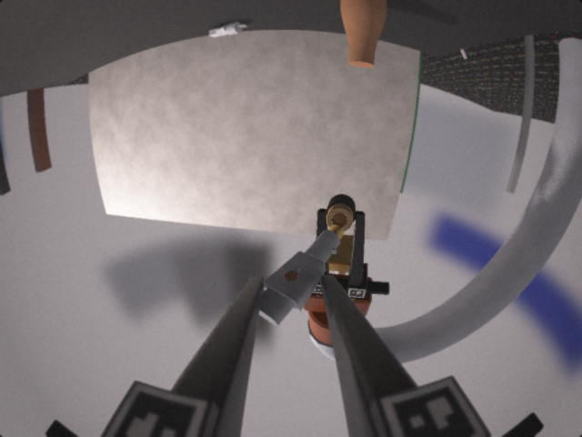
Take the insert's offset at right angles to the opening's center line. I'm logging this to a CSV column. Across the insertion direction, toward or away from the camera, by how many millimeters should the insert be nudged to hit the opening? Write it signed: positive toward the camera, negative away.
-2
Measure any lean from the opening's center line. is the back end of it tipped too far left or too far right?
left
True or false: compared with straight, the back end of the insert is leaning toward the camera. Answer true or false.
false
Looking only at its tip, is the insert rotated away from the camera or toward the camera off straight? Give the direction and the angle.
Toward the camera, 20.2°
